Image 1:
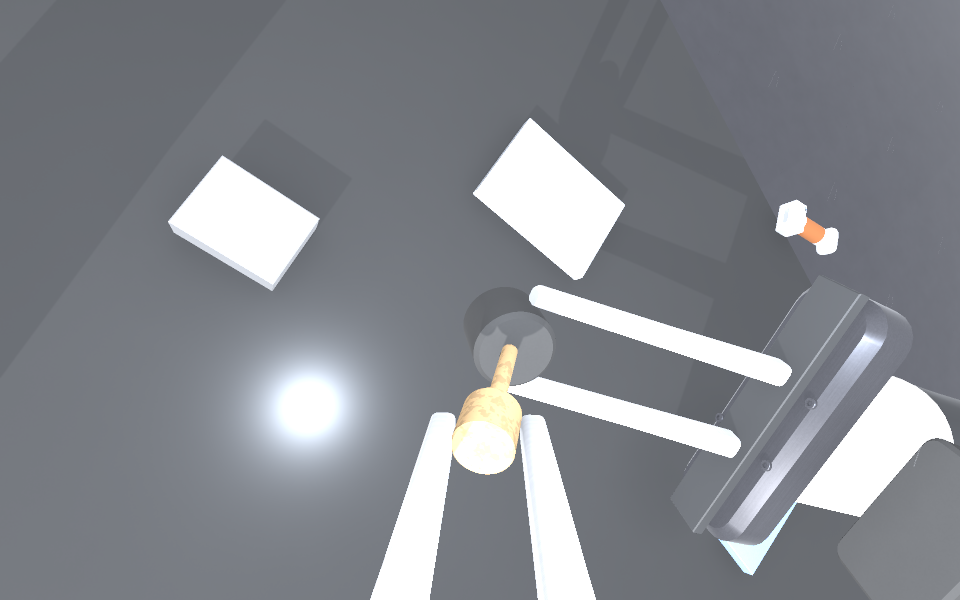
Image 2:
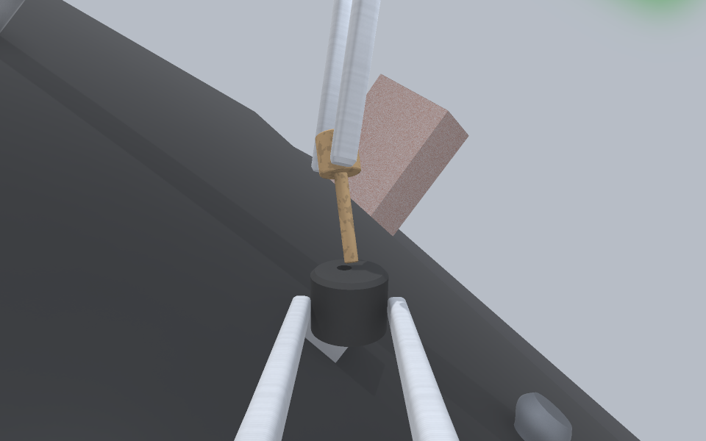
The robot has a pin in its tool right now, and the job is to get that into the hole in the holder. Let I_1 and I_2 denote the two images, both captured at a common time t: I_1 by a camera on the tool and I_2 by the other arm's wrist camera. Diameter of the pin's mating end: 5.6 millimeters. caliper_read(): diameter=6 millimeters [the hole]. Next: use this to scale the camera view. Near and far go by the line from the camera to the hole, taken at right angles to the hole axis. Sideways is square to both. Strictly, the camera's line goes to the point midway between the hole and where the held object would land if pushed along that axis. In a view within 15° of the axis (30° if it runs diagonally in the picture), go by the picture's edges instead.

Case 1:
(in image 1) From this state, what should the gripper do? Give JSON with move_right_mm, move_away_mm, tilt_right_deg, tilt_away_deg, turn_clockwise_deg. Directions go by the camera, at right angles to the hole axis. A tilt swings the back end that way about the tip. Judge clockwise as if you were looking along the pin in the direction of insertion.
{"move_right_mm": -1.5, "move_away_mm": 2.7, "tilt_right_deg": 20, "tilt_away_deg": 9, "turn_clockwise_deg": 0}
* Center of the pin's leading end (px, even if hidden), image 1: [509, 350]
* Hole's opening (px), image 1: [507, 355]
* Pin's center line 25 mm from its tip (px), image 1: [498, 389]
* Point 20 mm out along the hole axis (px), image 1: [522, 386]
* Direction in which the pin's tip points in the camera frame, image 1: [0.19, -0.40, 0.90]
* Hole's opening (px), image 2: [344, 267]
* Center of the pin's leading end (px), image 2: [351, 262]
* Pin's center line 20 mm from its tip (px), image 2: [345, 213]
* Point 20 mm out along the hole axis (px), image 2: [344, 219]
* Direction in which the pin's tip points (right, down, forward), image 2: [0.13, 0.98, -0.13]
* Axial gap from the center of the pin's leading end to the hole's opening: 0.18 cm
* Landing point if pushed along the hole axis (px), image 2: [351, 267]
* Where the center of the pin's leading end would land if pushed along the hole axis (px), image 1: [508, 348]
